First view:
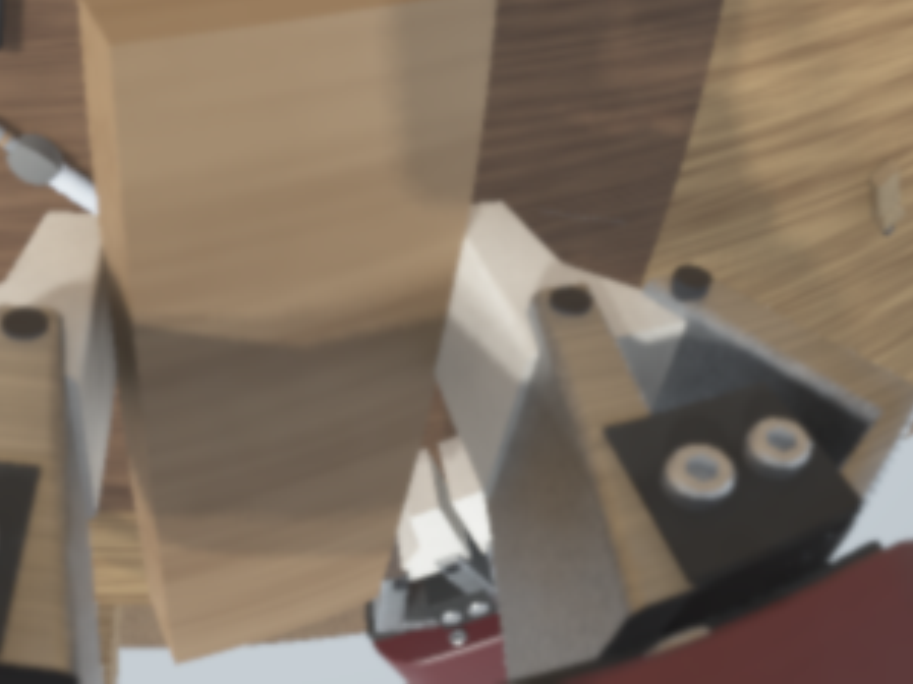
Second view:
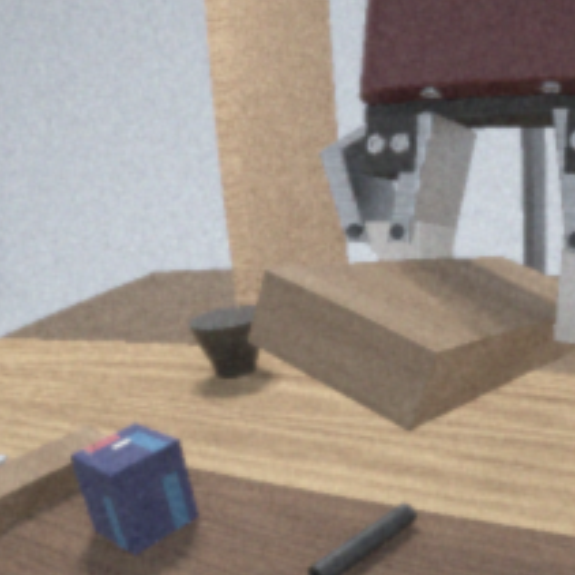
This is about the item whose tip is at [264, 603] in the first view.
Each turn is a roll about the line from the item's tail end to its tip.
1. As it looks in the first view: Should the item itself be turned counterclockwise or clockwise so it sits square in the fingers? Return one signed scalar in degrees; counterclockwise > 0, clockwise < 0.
-19
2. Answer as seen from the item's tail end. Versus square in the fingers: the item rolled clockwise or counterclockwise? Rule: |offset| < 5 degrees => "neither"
counterclockwise
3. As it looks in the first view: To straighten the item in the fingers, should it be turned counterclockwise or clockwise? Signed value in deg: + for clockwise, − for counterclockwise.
+19
